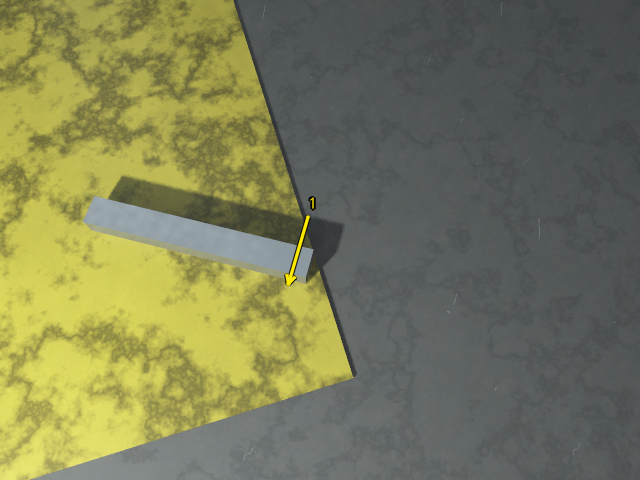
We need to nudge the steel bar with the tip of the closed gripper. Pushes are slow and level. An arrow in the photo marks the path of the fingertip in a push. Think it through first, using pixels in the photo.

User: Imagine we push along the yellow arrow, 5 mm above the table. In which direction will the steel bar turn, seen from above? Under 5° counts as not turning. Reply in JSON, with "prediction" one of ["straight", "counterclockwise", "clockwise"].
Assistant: Center of mass: (199, 239)
Path: (308, 216) to (288, 283)
Looking along the push, its line passes 73 mm left of the center of mass.
Pushing on the left turns it clockwise.
Answer: {"prediction": "clockwise"}
